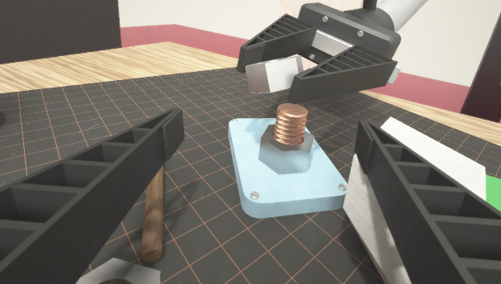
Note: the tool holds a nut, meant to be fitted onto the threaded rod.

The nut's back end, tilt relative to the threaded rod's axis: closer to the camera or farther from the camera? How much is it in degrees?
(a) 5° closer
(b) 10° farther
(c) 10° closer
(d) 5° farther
b
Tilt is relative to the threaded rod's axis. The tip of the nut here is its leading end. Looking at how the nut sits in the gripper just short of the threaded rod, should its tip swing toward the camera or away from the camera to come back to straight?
Its tip should swing 10° away from the camera.
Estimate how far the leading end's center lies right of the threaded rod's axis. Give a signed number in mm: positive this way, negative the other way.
-11.2
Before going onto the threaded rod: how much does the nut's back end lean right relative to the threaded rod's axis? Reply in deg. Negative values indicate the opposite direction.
-19
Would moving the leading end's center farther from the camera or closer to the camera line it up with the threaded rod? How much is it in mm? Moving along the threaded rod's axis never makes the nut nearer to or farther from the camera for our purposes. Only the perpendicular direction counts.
5.7 mm closer
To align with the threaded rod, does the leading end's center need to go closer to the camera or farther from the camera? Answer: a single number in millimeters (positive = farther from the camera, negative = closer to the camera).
-5.7
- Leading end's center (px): (278,87)
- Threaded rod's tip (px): (292,109)
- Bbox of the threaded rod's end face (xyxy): [278, 103, 307, 115]
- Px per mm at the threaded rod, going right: 1.6
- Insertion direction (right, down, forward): [-0.12, 0.93, 0.34]
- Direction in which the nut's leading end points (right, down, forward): [0.18, 0.97, 0.14]
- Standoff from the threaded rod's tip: 11.0 mm
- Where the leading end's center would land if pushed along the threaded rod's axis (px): (276,102)
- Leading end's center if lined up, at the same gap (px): (295,92)
